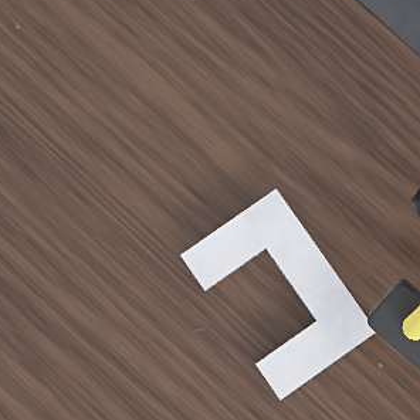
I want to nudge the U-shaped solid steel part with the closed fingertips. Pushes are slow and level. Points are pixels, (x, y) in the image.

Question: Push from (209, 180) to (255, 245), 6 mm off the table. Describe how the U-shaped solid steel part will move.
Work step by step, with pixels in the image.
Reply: In the image, it goes mostly down.
The center of mass is at (286, 287).
The push's line passes through the center of mass.
Pushing down, through the center of mass, slides it with almost no turn.
Answer: It slides along with almost no turn.
